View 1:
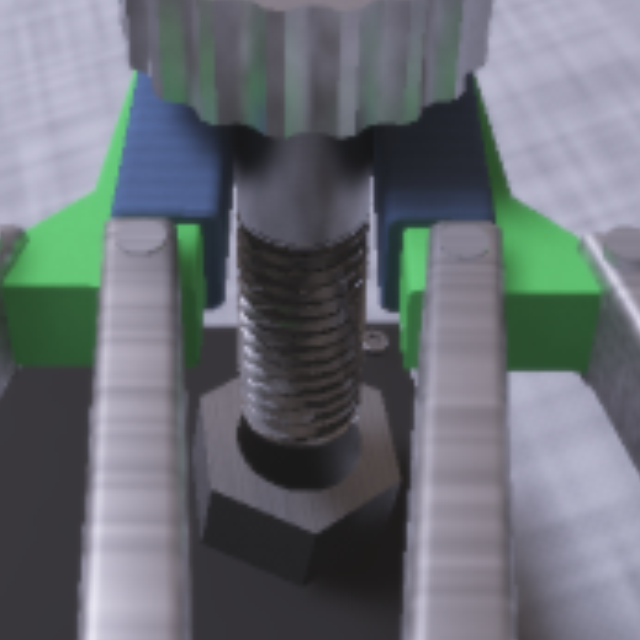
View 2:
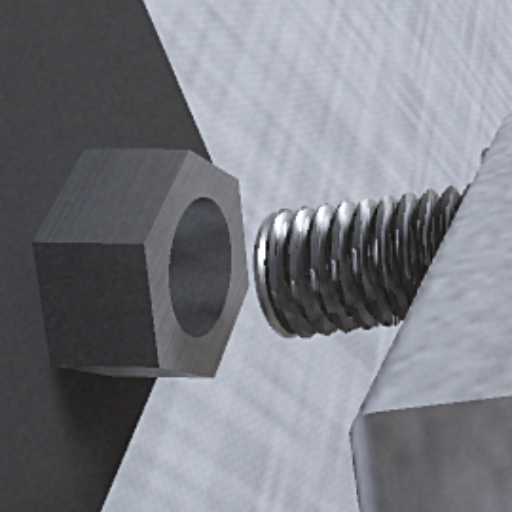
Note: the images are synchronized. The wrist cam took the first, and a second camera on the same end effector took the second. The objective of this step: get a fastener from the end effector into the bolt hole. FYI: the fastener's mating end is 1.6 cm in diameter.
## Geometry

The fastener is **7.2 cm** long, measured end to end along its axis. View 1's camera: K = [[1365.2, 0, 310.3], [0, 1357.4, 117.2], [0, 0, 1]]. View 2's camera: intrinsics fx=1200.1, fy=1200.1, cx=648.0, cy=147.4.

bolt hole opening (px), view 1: (299, 437)
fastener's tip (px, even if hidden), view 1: (300, 403)
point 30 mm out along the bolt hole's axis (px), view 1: (333, 292)
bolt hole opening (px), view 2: (201, 266)
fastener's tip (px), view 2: (280, 275)
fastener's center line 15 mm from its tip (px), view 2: (400, 259)
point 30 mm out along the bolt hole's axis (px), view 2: (441, 271)
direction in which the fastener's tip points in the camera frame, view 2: [-0.99, 0.14, 0.10]
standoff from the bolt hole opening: 11.1 mm
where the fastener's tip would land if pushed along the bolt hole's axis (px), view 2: (190, 273)
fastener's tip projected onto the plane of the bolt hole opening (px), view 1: (289, 454)
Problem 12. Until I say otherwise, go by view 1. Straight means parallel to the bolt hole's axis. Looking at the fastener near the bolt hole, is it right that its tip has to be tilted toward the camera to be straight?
No
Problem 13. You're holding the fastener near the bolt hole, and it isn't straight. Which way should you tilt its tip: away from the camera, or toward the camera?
away
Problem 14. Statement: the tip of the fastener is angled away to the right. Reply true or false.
true
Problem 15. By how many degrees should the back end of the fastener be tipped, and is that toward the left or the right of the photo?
8°, toward the right.
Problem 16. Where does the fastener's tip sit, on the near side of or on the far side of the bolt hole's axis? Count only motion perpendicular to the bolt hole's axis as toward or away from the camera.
near side
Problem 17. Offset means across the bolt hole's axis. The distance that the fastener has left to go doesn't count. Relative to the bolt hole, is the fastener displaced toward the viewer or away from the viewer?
Toward the viewer
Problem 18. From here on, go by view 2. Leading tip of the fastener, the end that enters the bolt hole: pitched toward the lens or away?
Away
